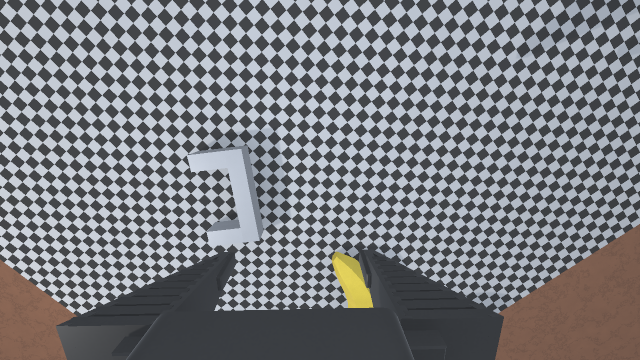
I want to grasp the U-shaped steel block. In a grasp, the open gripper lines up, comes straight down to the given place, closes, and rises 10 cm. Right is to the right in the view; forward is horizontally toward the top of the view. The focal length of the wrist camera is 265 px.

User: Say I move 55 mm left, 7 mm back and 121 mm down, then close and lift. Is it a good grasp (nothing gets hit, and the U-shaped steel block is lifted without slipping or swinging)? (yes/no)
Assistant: yes
